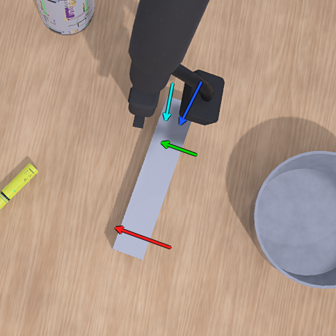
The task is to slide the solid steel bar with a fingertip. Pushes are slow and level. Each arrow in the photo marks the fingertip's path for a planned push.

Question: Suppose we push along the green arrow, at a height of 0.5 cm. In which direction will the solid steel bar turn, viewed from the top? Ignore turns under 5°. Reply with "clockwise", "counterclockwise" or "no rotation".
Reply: counterclockwise
